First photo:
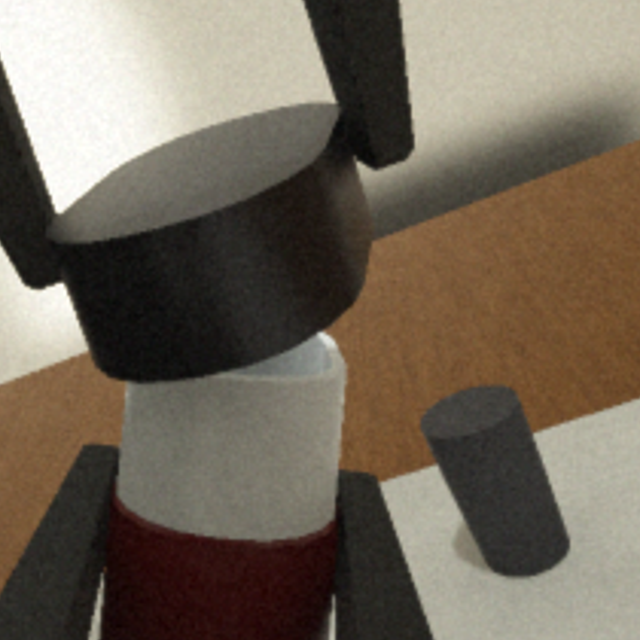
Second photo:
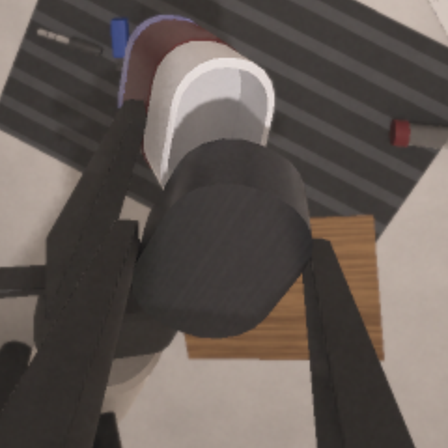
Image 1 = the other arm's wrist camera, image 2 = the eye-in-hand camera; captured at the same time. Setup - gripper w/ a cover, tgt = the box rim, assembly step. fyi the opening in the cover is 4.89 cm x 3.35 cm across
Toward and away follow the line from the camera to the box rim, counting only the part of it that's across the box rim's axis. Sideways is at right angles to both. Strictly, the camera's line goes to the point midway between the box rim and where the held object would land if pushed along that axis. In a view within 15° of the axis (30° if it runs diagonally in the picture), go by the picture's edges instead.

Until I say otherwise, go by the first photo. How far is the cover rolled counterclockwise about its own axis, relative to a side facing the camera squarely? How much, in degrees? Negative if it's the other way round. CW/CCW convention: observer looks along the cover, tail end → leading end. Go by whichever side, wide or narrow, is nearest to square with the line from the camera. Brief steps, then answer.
Across its leading end, its midline runs from x=126, y=304 to x=370, y=254
Square to the camera, that would run from x=118, y=322 to x=366, y=239
So it's rolled about 20° clockwise
Answer: -20

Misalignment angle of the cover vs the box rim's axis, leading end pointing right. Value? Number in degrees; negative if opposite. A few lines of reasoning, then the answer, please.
Leading end at x=242, y=280
10 mm back along its center line: x=220, y=214
If it were straight, that would be at x=248, y=209
The difference has a component of 27.3 px left
At about 7.25 px/mm, that's 27.3 / 7.25 = 3.8 mm
Its tail end leans asin(3.8 / 10) = 22° that way, so its leading end points right
Answer: 22

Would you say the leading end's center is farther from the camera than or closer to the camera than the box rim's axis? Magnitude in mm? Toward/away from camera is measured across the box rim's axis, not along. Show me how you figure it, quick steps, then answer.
The first photo: leading end at x=242, y=280, box rim at x=238, y=342
The second photo: leading end at x=222, y=215, box rim at x=218, y=136
Let g be the gap along the axis, d the offset away from the first photo's camera, and s the offset to the right in the first photo
s ≈ -0.2 mm
In the first photo it looks 8.3 mm out along the axis: 0.98 g + 0.2 d = 8.3
In the second photo it looks -13.7 mm across the axis (right is positive): 0.76 d + 0.65 s = -13.7
Solving: g = 12.1 mm, d = -17.9 mm
Answer: Closer, 17.9 mm

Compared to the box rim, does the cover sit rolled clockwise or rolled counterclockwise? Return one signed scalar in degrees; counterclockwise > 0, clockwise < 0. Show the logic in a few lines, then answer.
Across its leading end, its midline runs from x=126, y=304 to x=370, y=254
Matched to the box rim, that would run from x=119, y=317 to x=369, y=243
So it's rolled about 14° clockwise
Answer: -14

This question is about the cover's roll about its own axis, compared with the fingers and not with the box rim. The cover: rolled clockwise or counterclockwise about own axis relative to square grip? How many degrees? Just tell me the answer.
Clockwise, 23°

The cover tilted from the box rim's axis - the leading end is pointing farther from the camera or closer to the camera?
Farther

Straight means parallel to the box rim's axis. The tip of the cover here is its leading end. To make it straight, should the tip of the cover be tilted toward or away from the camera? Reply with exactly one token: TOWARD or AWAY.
TOWARD
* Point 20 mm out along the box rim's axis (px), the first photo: x=249, y=217
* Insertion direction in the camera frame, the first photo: [-0.09, 1.00, -0.02]
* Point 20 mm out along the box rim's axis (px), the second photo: x=247, y=168
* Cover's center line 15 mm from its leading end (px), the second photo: x=219, y=258
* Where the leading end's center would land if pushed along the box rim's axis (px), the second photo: x=207, y=192
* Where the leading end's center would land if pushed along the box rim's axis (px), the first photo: x=235, y=368
